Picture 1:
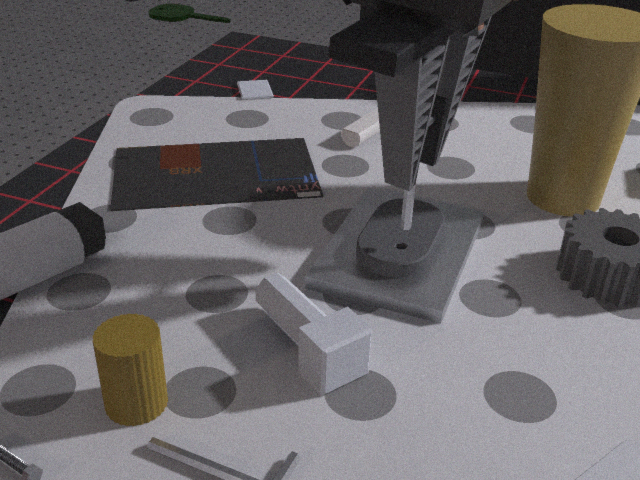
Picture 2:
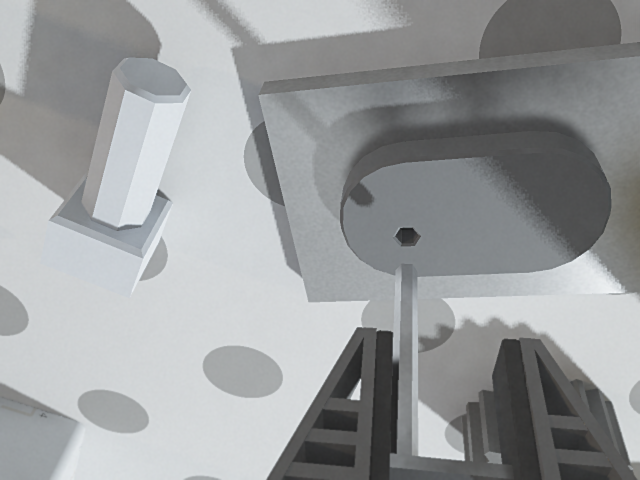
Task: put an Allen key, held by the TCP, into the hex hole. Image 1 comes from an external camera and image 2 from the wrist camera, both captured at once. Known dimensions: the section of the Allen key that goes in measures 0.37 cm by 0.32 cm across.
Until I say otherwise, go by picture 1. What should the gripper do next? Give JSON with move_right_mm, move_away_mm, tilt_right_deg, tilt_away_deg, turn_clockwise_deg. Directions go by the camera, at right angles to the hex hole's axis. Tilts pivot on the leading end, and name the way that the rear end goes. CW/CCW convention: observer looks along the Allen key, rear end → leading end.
{"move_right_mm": -1.1, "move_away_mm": 0.3, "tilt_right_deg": 0, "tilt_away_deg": 0, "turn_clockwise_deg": -8}
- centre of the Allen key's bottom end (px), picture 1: (405, 228)
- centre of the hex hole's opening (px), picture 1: (400, 245)
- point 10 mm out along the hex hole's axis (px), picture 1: (403, 221)
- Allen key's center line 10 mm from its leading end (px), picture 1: (408, 203)
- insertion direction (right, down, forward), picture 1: [-0.02, 0.83, 0.55]
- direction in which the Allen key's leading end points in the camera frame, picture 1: [-0.02, 0.83, 0.55]
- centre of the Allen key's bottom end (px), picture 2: (406, 270)
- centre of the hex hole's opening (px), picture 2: (406, 236)
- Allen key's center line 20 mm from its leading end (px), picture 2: (405, 361)
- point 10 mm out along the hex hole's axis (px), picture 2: (406, 274)
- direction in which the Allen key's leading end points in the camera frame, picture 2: [0.12, -0.63, 0.77]
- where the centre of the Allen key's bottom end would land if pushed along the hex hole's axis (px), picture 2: (407, 241)
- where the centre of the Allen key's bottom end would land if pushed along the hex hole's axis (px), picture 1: (403, 246)
